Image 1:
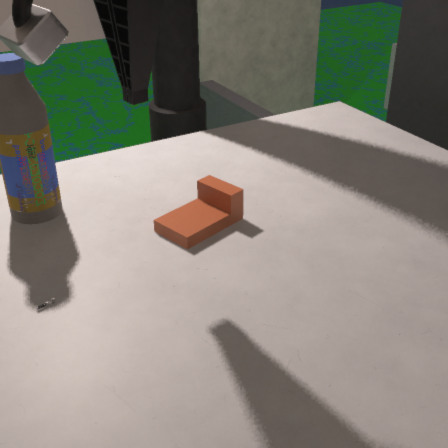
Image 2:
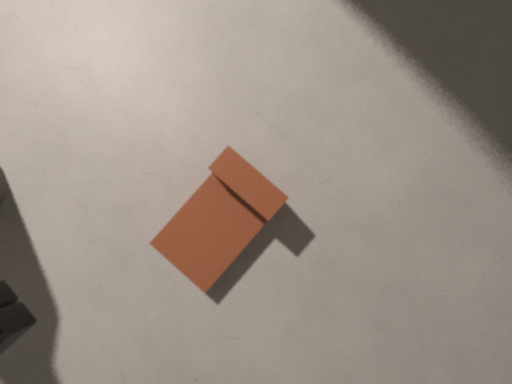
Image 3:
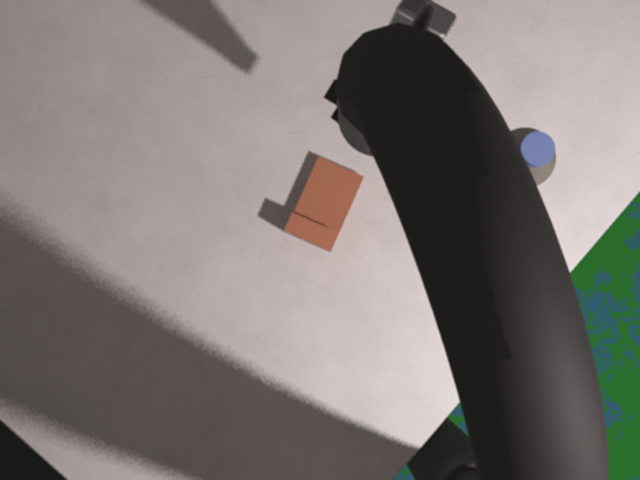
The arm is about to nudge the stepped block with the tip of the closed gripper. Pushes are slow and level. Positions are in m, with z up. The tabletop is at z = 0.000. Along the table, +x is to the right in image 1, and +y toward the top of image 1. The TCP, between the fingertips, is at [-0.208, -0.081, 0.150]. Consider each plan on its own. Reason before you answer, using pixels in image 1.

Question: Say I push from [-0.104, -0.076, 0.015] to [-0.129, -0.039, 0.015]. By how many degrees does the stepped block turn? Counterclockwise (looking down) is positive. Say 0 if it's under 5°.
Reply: Center of mass: [204, 212]
Path: [246, 223] to [222, 206]
Looking along the push, its line passes 0.020 m right of the center of mass.
Pushing on the right turns it counterclockwise.
Answer: 26

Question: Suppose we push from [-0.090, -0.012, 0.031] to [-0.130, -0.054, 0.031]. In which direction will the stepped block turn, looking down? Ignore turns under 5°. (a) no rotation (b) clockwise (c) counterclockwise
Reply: Center of mass: [204, 212]
Path: [257, 182] to [222, 200]
Looking along the push, its line passes 0.019 m left of the center of mass.
Pushing on the left turns it clockwise.
Answer: b

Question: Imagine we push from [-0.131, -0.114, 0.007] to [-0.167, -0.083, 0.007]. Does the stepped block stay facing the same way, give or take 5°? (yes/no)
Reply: Center of mass: [204, 212]
Path: [220, 250] to [185, 234]
Looking along the push, its line passes 0.040 m left of the center of mass.
Pushing on the left turns it clockwise.
Answer: no

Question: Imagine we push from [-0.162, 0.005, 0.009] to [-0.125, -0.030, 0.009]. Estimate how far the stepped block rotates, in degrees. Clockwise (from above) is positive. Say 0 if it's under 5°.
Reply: Center of mass: [204, 212]
Path: [194, 193] to [226, 207]
Looking along the push, its line passes 0.028 m left of the center of mass.
Pushing on the left turns it clockwise.
Answer: 40

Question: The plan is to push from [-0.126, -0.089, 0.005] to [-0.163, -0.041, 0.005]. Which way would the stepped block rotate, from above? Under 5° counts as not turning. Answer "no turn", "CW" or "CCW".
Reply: Center of mass: [204, 212]
Path: [225, 238] to [191, 215]
Looking along the push, its line passes 0.009 m left of the center of mass.
Pushing on the left turns it clockwise.
Answer: CW
